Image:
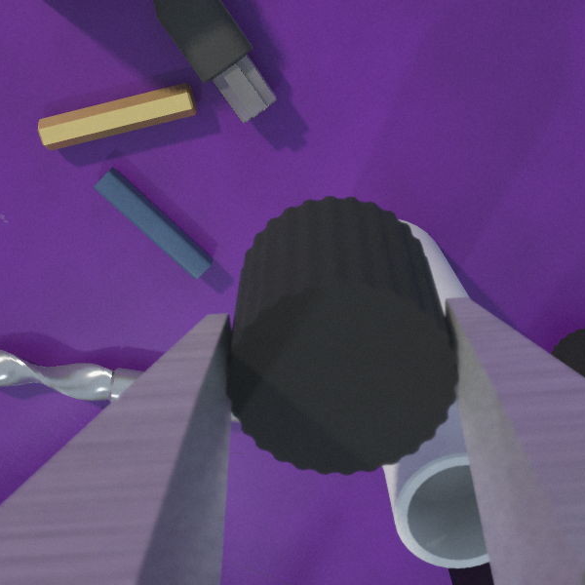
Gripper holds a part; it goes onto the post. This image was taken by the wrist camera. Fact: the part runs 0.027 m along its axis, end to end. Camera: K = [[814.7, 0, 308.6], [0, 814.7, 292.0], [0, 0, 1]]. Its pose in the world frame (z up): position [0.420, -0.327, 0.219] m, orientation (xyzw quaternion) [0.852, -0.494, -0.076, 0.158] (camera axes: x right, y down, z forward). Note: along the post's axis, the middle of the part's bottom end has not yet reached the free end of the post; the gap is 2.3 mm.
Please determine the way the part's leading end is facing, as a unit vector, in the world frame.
[0.14, 0.05, -0.99]
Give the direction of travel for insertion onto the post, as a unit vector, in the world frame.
[0.00, 0.00, -1.00]
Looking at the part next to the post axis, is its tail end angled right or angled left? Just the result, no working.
left
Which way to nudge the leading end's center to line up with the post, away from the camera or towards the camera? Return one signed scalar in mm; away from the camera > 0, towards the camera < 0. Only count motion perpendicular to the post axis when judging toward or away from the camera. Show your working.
Leading end at (335, 284), post at (463, 513)
Gap along the axis ≈ 2.3 mm
Pushed straight on, it lands at (334, 279)
Its miss has a component of 259.2 px towards the camera
Scale that way ≈ 5.34 px/mm
Offset = 259.2 / 5.34 = 48.5 mm
=> +48.5
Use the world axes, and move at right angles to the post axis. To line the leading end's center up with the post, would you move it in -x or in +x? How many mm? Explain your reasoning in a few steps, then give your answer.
Move right ≈ 9.8 mm, along [0.72, -0.69, 0.00]
Move away from the camera ≈ 48.5 mm, along [-0.69, -0.72, 0.00]
x: 9.8 × 0.72 + 48.5 × -0.69 = -26.4 mm
=> -x, 26.4 mm
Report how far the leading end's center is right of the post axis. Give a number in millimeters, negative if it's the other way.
-9.8
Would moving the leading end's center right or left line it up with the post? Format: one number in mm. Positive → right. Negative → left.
+9.8
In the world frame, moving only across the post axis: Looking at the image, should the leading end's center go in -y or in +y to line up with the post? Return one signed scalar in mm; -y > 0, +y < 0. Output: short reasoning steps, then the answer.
Move right ≈ 9.8 mm, along [0.72, -0.69, 0.00]
Move away from the camera ≈ 48.5 mm, along [-0.69, -0.72, 0.00]
y: 9.8 × -0.69 + 48.5 × -0.72 = -41.7 mm
=> +41.7
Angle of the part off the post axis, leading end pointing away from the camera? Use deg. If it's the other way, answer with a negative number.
-8
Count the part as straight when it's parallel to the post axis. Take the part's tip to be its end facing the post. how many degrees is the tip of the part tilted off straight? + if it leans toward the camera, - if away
+8°
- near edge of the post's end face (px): (448, 459)
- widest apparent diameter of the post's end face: 132 px
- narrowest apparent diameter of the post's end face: 109 px
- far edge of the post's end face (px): (477, 565)
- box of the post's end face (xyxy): [397, 457, 528, 567]
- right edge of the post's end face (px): (527, 496)
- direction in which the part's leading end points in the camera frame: [0.00, -0.48, 0.88]
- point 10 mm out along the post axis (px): (475, 550)
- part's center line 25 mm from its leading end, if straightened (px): (346, 351)
